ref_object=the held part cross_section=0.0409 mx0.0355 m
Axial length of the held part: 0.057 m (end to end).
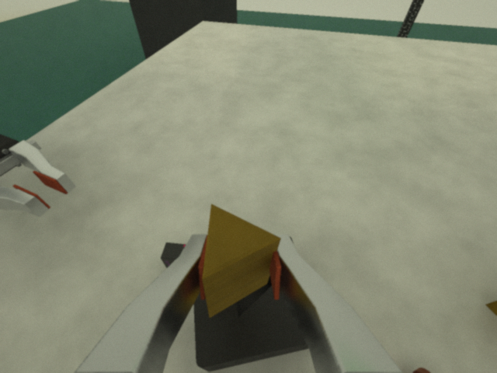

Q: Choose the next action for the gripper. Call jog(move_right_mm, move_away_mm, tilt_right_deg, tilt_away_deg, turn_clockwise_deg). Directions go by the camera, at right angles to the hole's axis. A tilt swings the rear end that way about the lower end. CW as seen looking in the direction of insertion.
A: jog(12.9, 9.1, -3, -3, -10)

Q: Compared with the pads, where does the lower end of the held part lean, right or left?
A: left

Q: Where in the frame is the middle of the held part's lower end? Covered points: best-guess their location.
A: (230, 283)

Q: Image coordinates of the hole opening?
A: (249, 285)

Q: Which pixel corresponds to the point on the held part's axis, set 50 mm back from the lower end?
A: (231, 243)

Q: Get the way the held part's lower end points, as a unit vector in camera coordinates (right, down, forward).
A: [-0.04, 0.70, 0.71]

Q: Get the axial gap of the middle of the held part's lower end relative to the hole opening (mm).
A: 30.5 mm

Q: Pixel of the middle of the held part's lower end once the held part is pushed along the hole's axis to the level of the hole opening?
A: (232, 297)
